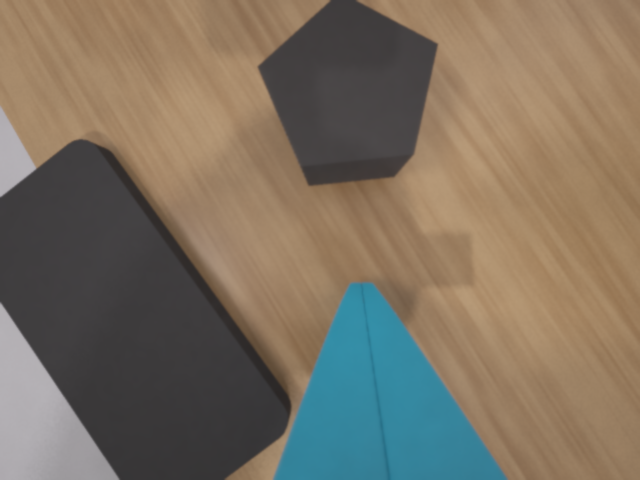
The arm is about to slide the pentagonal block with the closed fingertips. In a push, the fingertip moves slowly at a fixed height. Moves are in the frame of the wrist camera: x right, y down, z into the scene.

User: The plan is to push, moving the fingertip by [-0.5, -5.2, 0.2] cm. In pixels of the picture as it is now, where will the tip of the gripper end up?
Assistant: [348, 149]

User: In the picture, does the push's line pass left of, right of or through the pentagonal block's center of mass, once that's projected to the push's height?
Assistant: Through it

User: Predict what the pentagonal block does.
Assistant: It slides along with almost no turn.
